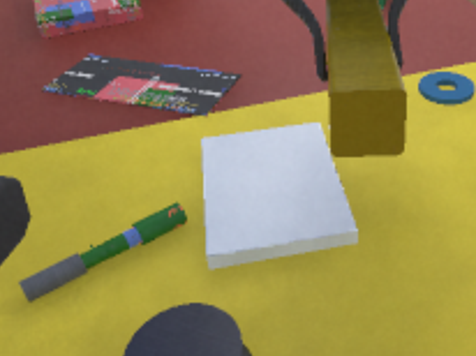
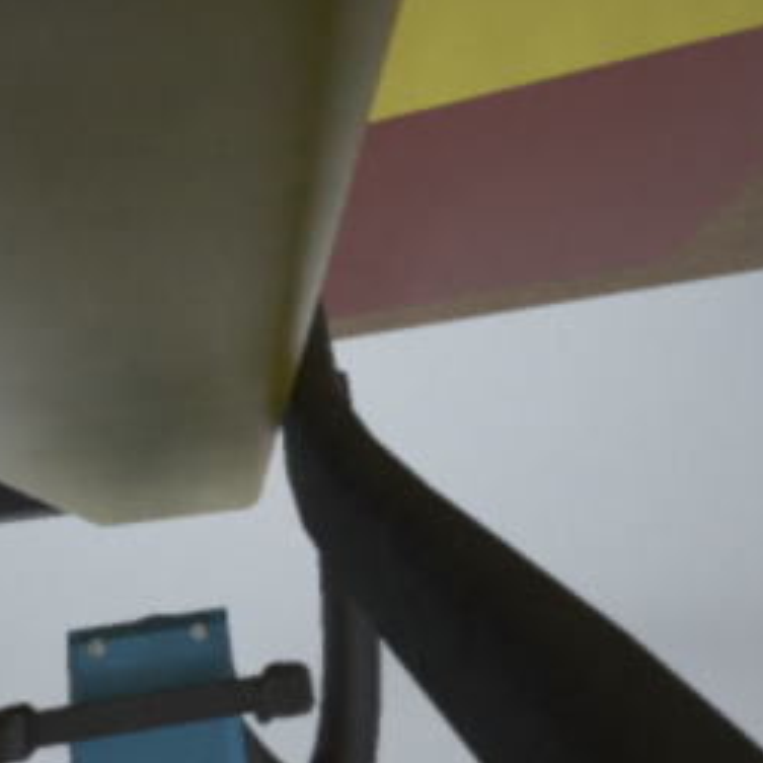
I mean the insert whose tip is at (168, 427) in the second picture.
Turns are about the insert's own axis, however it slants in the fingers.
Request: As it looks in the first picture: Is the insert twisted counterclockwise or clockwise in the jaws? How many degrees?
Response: 7° clockwise
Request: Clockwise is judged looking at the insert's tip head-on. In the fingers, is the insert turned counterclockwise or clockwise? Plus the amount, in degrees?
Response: 7° clockwise
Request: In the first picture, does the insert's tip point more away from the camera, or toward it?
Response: Toward
